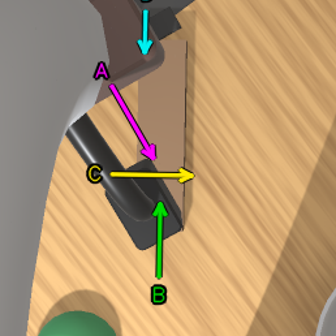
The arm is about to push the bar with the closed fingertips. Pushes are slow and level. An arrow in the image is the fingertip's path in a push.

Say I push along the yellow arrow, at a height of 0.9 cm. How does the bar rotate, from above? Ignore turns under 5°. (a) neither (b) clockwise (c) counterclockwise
c
